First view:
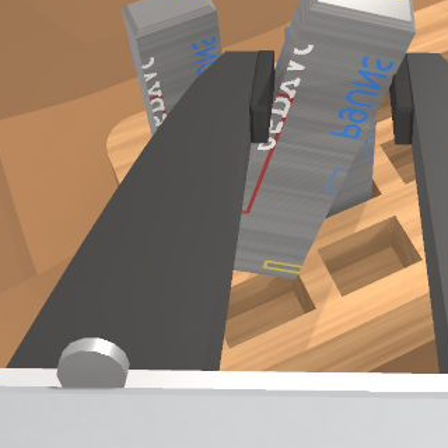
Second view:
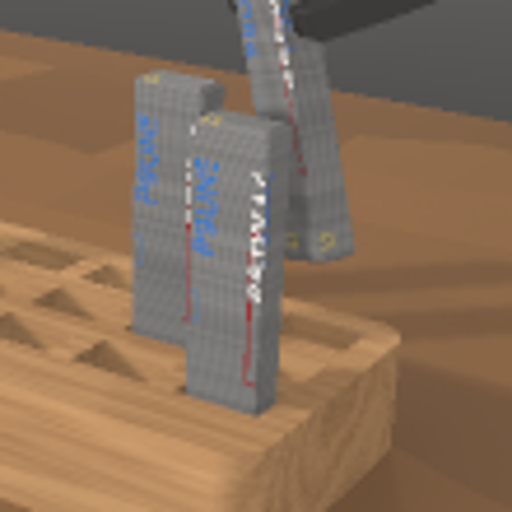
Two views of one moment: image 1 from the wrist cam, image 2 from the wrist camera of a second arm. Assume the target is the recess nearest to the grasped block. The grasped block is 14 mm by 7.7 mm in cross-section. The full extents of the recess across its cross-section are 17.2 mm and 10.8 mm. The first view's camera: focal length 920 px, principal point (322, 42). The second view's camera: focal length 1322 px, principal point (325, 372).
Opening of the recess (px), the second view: (316, 331)
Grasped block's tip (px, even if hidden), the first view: (254, 256)
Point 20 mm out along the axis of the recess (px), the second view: (323, 235)
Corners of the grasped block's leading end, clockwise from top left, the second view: (288, 259), (313, 252), (350, 256), (324, 263)
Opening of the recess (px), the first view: (261, 303)
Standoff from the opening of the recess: 16 mm
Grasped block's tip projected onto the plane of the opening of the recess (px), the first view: (259, 298)
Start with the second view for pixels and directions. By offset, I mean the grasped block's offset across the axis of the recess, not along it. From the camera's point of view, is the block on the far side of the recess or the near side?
The near side
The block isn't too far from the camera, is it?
No, it isn't.
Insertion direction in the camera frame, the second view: [-0.07, 0.90, 0.43]
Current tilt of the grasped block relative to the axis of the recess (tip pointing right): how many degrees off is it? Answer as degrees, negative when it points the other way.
+13.7
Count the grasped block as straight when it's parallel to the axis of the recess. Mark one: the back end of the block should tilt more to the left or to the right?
right
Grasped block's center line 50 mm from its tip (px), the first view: (338, 57)
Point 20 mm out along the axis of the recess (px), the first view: (255, 249)
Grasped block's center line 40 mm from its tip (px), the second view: (282, 44)
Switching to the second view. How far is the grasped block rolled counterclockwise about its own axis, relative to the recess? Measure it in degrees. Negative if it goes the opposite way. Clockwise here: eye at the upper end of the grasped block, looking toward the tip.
-26.8
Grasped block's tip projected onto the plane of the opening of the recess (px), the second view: (313, 333)
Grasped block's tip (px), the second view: (319, 258)
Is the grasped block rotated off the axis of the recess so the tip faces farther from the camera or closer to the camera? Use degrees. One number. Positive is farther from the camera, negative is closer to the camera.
-10.0
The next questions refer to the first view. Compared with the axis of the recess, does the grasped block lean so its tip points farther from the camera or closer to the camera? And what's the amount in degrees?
Closer, 2.5°
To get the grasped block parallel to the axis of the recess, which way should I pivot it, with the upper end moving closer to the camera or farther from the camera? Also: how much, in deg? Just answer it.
Closer, 2.5°
